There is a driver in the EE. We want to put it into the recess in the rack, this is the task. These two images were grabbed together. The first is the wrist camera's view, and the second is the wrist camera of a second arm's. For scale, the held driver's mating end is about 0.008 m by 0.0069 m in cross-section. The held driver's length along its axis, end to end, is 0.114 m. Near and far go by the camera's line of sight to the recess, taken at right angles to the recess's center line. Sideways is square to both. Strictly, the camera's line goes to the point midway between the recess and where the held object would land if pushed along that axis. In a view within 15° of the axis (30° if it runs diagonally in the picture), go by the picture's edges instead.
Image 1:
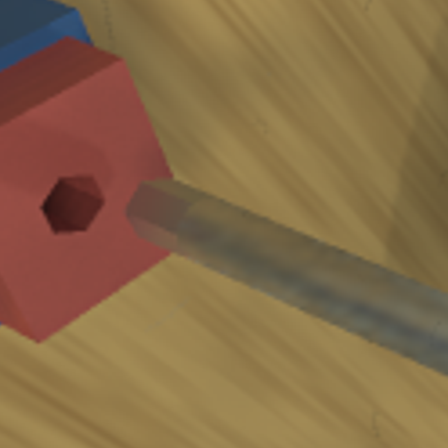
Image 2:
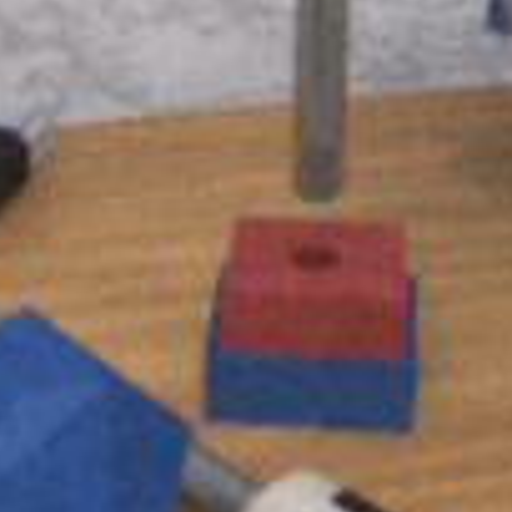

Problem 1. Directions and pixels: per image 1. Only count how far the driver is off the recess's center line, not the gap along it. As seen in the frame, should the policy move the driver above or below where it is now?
Below
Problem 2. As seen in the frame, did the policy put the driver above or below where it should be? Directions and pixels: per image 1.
Above
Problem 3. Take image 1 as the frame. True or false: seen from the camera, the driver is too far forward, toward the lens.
False
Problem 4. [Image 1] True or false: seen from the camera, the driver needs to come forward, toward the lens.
True
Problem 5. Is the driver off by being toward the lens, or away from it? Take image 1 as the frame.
Away from the lens, 2 mm.
